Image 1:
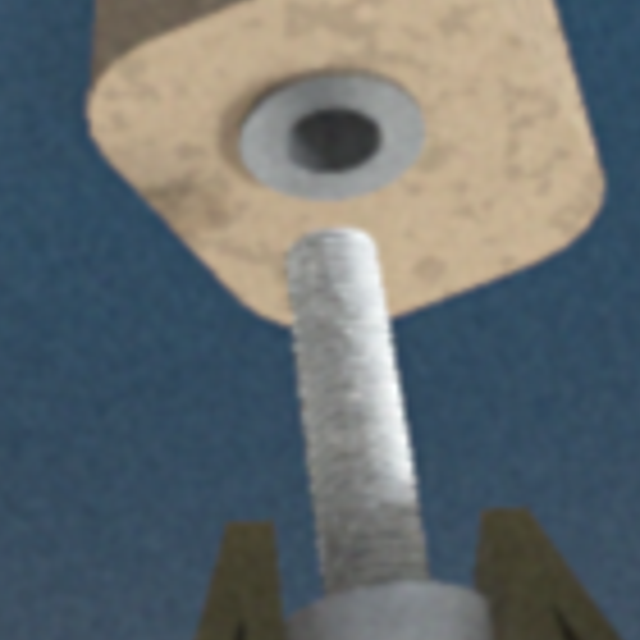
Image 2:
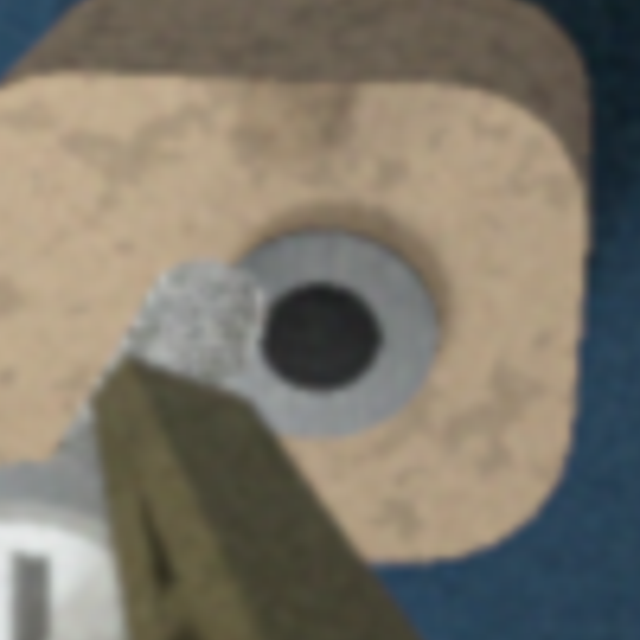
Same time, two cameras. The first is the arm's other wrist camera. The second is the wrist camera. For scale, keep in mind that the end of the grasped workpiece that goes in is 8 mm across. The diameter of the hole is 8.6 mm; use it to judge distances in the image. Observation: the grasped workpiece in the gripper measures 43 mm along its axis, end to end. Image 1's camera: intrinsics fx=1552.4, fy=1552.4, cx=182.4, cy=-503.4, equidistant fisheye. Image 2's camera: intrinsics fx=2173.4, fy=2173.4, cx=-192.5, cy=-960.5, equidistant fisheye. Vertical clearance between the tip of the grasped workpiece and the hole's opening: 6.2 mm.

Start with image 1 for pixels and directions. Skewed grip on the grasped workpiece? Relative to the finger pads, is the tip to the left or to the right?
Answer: left
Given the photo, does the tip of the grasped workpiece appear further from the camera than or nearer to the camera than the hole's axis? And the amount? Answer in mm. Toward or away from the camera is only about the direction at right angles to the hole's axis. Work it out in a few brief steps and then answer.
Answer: Image 1: tip at (329, 253), hole at (333, 141)
Image 2: tip at (206, 309), hole at (319, 338)
Let g be the gap along the axis, d the offset away from image 1's camera, and s the offset to the right in image 1
s ≈ -1.2 mm
In image 1 it looks 9.9 mm out along the axis: 0.73 g + 0.68 d = 9.9
In image 2 it looks -7.7 mm across the axis (right is positive): -0.99 d - 0.15 s = -7.7
Solving: g = 6.1 mm, d = 8.0 mm
So: further, 8.0 mm
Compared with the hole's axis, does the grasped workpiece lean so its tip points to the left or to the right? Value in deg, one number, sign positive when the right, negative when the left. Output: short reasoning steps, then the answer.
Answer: Tip at (329, 253)
30 mm back along its center line: (371, 549)
If it were straight, that would be at (356, 550)
The difference has a component of 15.8 px to the right
At about 13.74 px/mm, that's 15.8 / 13.74 = 1.1 mm
Its rear end leans asin(1.1 / 30) = 2° that way, so its tip points to the left
So: -2
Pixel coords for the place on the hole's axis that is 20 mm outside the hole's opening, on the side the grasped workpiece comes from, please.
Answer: (351, 324)
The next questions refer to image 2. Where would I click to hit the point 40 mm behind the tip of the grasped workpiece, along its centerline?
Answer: (43, 614)
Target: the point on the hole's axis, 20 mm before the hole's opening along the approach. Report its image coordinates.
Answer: (275, 461)
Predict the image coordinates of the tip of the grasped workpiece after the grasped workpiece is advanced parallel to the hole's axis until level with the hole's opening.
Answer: (222, 277)
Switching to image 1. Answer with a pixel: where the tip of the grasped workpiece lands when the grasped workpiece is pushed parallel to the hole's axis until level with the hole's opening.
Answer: (324, 201)
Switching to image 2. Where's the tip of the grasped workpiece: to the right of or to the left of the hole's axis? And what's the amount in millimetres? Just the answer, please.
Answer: left, 7.8 mm
